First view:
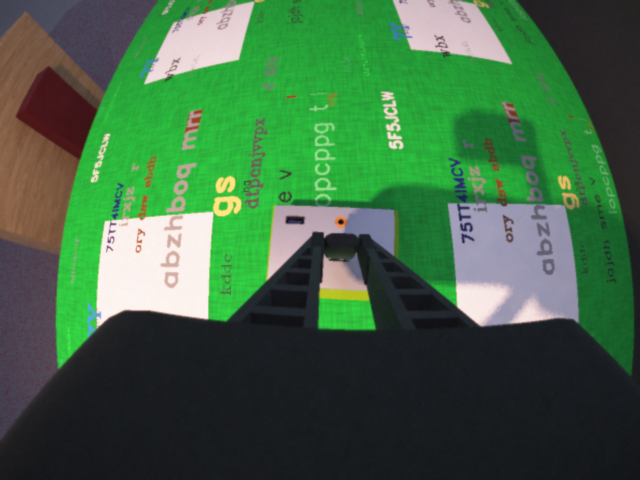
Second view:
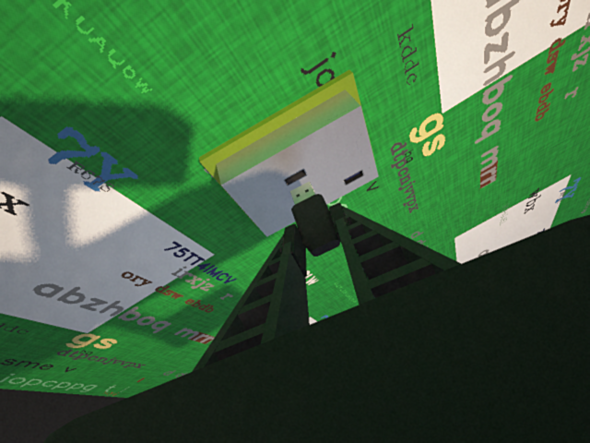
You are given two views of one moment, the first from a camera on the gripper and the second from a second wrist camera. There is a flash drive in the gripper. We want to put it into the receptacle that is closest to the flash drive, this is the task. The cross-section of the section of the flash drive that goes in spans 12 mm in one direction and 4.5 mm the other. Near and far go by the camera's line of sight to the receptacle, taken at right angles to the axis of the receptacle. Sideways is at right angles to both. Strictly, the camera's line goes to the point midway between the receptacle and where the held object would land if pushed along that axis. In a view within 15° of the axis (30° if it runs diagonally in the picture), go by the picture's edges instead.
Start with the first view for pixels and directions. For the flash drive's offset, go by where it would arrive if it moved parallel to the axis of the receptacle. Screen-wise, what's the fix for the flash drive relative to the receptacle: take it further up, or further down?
Take it further up on the screen.
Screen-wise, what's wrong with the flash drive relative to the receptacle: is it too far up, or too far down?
It's too far down on the screen.
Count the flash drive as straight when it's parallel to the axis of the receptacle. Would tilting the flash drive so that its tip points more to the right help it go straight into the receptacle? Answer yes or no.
yes
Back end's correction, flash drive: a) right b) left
b
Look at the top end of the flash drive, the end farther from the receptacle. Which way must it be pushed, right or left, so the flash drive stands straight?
Left
